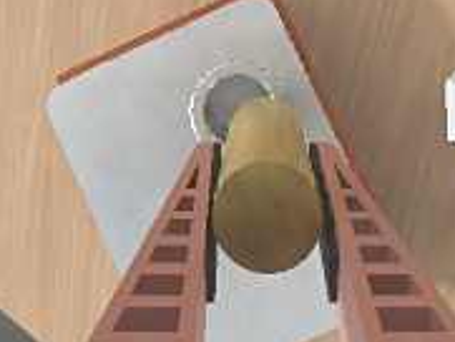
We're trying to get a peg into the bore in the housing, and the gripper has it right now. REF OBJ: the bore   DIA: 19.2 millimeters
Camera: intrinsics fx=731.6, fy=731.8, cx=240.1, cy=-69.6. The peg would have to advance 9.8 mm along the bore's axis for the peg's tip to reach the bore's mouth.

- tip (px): [265, 133]
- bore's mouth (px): [238, 111]
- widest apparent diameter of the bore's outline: 71 px
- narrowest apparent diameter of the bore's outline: 70 px
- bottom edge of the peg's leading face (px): [265, 169]
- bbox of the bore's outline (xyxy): [203, 75, 273, 146]
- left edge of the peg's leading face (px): [229, 132]
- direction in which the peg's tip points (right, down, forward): [0.03, 0.06, 1.00]
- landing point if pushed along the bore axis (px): [265, 124]
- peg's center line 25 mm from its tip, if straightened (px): [265, 157]
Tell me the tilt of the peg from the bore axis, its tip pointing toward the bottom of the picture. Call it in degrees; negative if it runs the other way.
0
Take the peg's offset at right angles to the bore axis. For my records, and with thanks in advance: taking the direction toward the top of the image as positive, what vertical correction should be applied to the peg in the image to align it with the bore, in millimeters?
+3.6 mm
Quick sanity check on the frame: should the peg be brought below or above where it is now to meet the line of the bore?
Above
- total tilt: 0°
